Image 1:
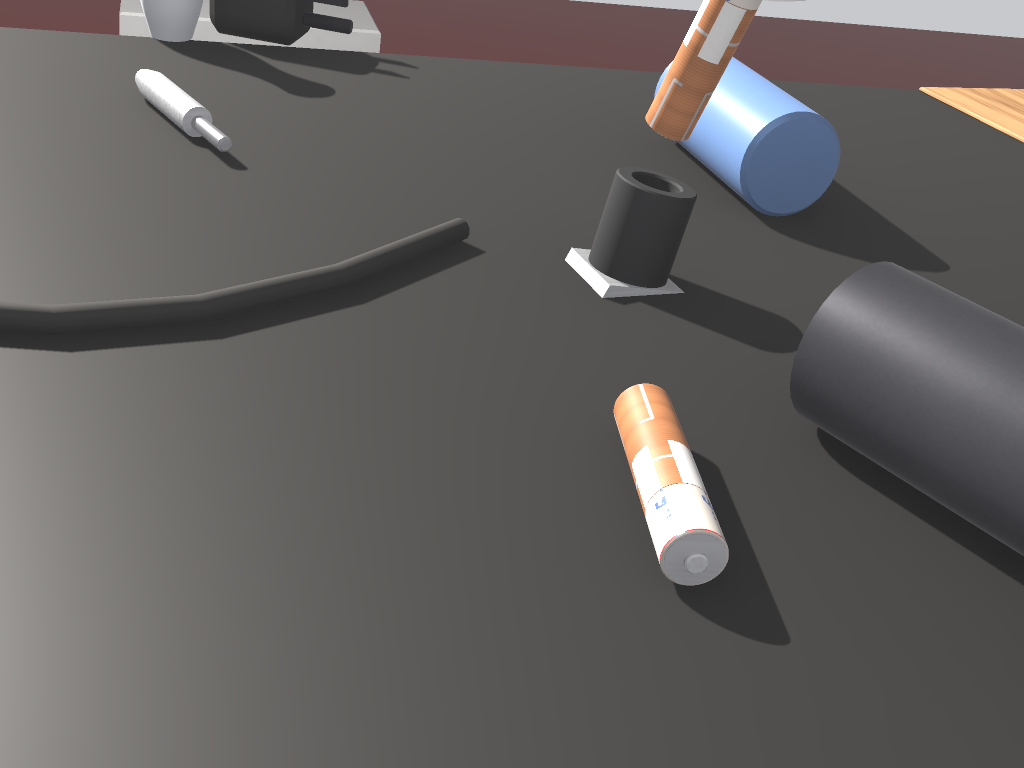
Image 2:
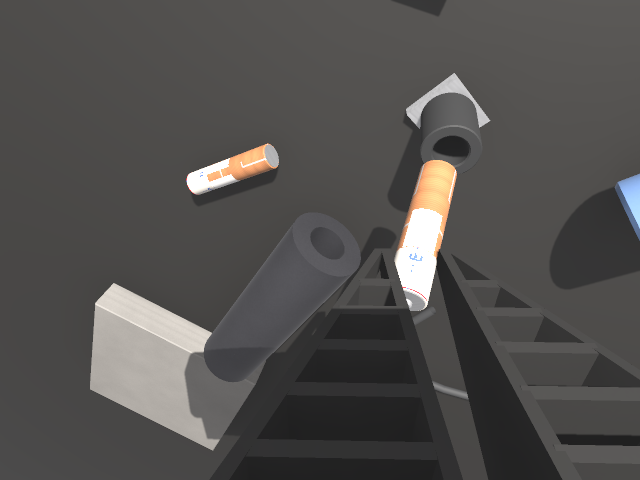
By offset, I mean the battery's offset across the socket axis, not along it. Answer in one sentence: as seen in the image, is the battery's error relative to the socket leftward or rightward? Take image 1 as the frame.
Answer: Its error is leftward.
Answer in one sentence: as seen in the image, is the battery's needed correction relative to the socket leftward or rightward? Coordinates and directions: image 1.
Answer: Its needed correction is rightward.
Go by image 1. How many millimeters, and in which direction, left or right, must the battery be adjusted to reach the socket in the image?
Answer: 2 mm, right
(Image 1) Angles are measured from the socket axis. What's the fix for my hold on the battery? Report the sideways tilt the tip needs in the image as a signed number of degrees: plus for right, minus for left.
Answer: 8°
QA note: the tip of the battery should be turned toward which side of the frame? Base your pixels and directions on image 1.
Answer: Right
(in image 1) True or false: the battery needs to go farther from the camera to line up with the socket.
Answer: True
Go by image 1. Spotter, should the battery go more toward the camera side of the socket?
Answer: No
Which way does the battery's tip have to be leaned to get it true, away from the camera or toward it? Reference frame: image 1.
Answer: Toward
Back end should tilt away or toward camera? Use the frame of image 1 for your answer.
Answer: away
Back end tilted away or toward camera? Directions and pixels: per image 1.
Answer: toward
